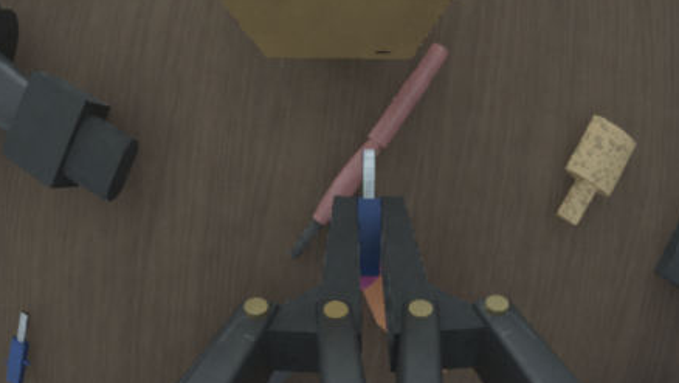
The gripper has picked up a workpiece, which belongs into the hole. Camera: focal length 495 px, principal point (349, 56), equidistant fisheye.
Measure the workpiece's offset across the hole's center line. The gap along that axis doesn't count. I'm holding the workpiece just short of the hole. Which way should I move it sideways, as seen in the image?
Right.
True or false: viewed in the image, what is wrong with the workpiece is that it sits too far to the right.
False
